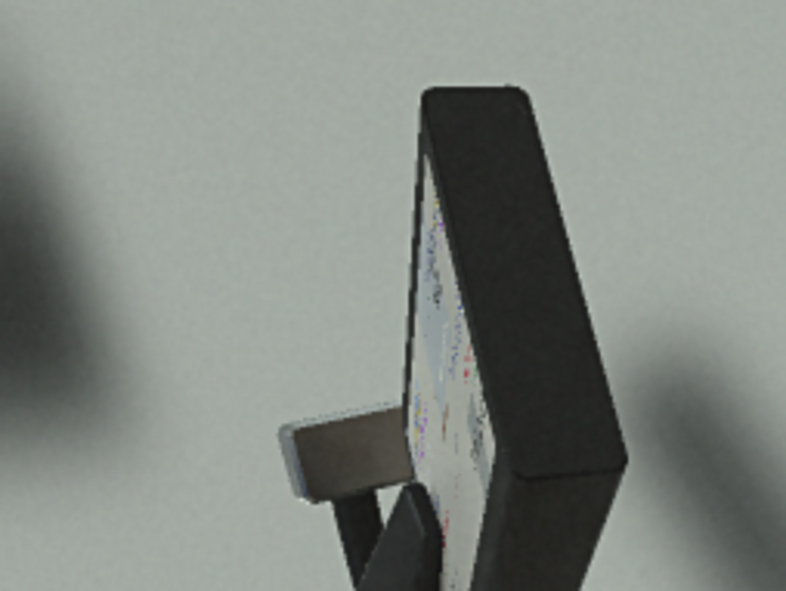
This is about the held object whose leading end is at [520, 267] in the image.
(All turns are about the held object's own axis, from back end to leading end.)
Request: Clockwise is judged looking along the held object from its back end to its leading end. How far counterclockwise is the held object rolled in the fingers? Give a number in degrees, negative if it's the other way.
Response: +8.3
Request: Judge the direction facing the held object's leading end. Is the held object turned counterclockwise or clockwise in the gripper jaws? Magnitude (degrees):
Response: 8.3° clockwise
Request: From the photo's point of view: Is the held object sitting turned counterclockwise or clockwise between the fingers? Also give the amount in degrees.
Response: 8.3° clockwise
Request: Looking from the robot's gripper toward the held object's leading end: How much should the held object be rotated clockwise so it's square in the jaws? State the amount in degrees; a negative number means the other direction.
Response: +8.3
